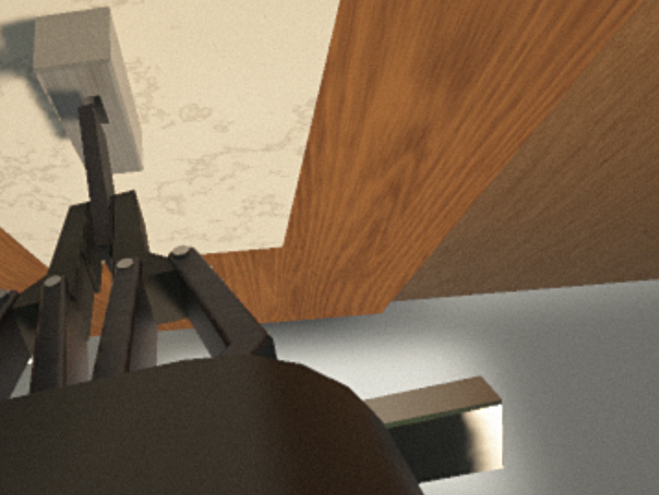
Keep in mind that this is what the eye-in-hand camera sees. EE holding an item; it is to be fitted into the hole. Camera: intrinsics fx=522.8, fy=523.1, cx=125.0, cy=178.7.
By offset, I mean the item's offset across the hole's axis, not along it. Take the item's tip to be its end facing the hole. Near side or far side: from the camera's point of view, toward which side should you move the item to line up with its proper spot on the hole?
Far side
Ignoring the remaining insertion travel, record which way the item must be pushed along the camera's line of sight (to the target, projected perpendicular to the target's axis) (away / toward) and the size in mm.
Away, 5 mm
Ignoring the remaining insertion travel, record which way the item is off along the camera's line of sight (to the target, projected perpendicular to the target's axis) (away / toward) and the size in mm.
Toward, 5 mm
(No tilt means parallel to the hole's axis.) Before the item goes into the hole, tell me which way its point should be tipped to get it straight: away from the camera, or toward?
Toward
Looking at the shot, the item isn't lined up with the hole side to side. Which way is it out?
Left
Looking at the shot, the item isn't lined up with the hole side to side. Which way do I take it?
Right
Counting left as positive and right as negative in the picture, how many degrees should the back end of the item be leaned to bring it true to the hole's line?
6°
